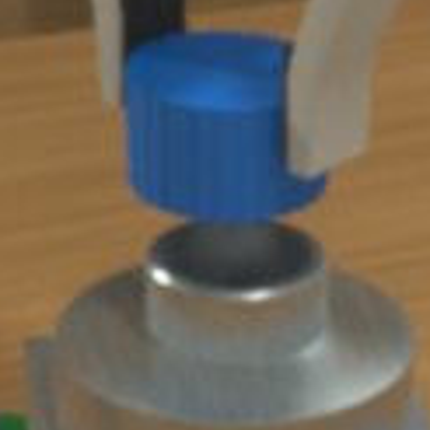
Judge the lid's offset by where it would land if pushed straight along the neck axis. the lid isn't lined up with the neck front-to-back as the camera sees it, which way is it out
back, away from the camera
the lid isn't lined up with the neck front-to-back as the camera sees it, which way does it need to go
forward, toward the camera
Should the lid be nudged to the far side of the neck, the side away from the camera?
No
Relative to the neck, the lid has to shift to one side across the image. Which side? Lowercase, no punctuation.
right
